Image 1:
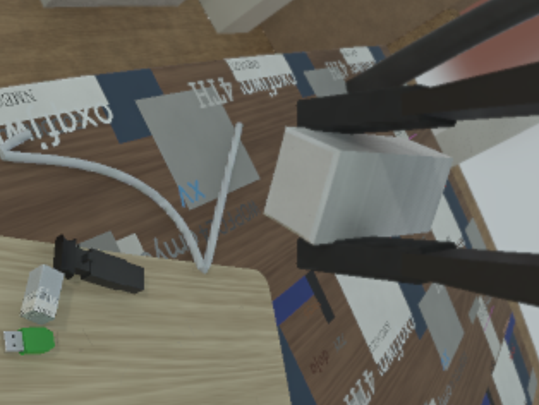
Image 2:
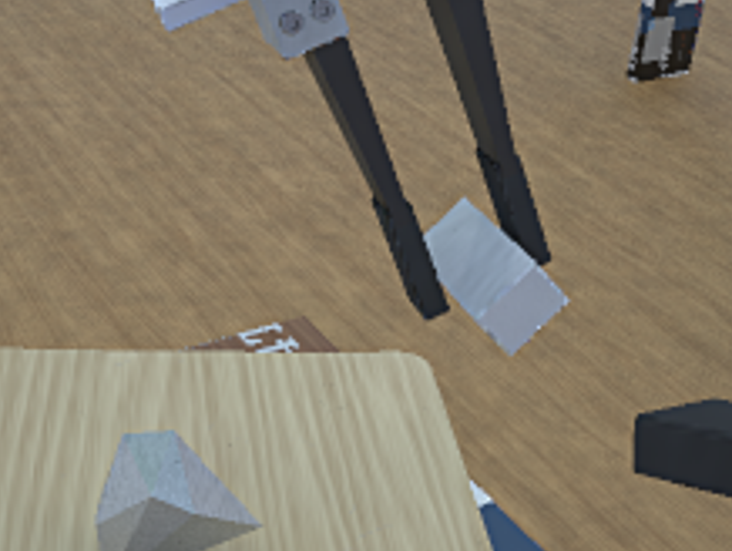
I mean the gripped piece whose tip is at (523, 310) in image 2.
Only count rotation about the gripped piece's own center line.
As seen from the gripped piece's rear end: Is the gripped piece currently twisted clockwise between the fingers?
Yes

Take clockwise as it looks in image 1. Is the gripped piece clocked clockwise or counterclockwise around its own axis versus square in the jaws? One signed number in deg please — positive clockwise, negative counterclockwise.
21

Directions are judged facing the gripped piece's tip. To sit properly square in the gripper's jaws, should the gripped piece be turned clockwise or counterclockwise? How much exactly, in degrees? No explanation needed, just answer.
21° clockwise

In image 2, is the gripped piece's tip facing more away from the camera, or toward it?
Toward
